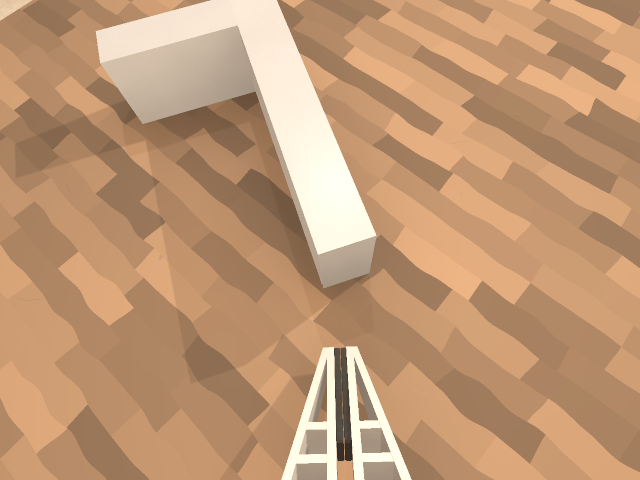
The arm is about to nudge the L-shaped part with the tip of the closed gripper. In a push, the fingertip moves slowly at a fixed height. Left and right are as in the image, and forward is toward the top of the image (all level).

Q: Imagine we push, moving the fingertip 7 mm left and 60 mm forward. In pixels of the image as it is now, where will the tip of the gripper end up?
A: (318, 196)

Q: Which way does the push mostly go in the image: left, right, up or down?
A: up

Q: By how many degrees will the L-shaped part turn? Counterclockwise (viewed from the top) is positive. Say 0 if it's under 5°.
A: 6

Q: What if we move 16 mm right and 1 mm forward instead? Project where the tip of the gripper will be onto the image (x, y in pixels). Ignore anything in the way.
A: (391, 352)
